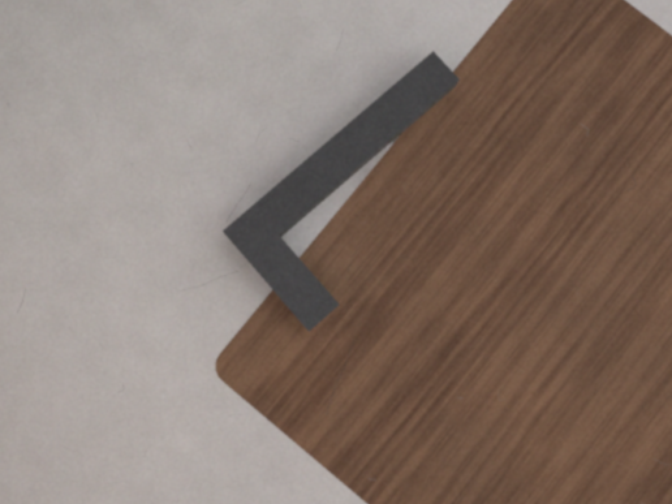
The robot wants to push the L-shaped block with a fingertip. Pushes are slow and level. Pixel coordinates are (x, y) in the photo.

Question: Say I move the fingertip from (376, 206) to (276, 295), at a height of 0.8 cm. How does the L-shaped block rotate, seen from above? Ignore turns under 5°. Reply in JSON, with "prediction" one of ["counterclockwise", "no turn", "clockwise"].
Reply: {"prediction": "clockwise"}
